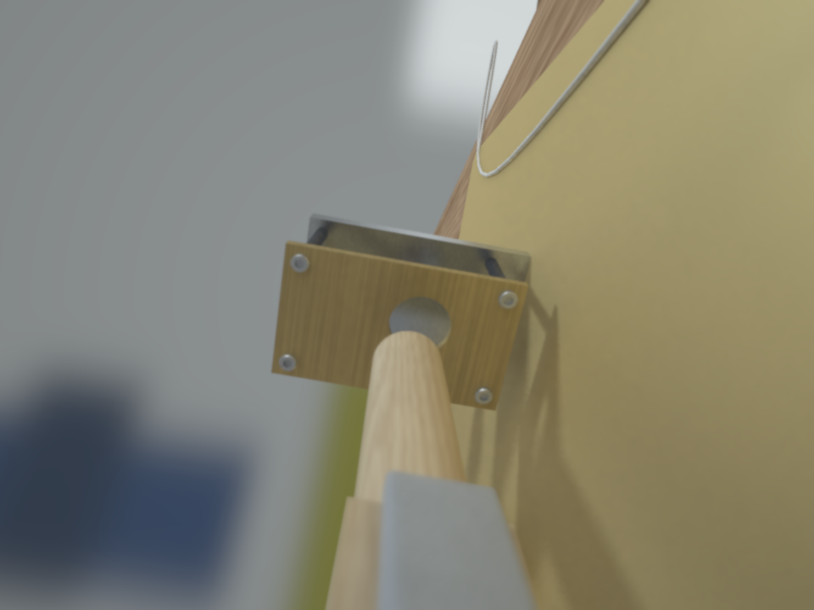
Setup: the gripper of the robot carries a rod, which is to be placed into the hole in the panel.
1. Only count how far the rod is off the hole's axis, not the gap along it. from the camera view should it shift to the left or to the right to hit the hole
to the right
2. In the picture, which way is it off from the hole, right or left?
left
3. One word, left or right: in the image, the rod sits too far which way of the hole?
left
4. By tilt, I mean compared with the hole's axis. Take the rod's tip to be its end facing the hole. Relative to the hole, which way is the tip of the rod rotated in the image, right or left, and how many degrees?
Left, 2 degrees
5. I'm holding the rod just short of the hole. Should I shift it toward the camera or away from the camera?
I should shift it toward the camera.
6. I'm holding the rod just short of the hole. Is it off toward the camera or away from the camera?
It's off away from the camera.
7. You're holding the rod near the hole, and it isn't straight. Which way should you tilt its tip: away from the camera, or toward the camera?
toward
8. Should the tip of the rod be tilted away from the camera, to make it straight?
No
